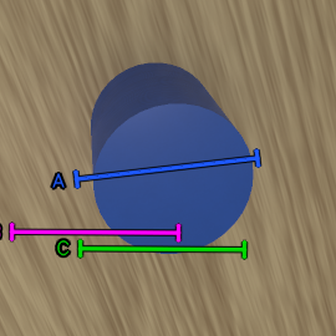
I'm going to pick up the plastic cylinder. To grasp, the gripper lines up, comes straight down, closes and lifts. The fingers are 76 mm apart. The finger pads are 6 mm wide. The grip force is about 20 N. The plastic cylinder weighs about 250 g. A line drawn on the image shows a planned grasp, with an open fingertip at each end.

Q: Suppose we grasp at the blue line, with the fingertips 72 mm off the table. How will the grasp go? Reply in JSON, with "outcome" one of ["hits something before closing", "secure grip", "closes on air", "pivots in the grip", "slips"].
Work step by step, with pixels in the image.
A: Open fingertips: (76, 179) and (257, 158)
Way in: clear.
The fingers overlap it by 17 mm from their tips.
Width at the pads: 62 mm
Once gripped, the pads press on it head-on.
Weight: about 250 g
Center of mass: (161, 150), 2 mm horizontally from the middle of where it's gripped
The pads can hold that.
Answer: {"outcome": "secure grip"}
